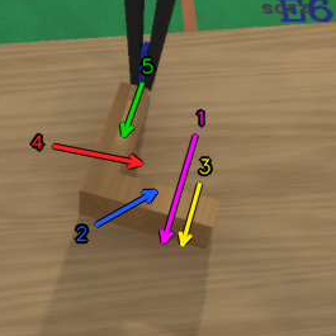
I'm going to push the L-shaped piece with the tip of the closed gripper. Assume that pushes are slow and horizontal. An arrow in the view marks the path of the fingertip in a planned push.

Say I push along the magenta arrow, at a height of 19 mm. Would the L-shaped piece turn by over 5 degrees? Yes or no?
Yes
